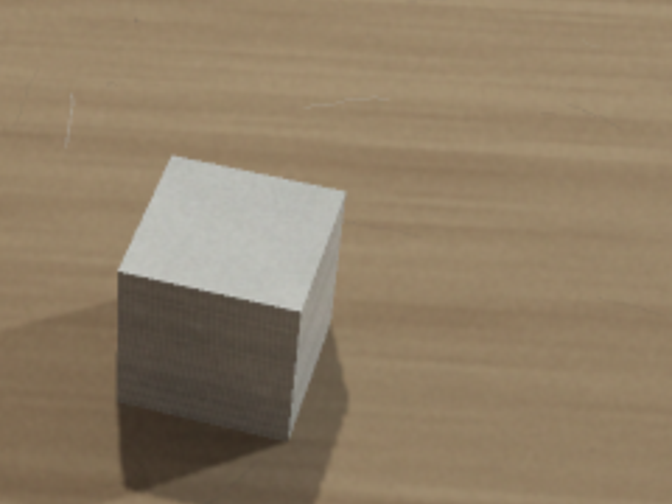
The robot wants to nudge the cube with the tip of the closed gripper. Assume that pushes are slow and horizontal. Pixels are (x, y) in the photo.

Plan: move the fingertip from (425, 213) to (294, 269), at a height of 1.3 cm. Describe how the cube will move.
It slides along with almost no turn.
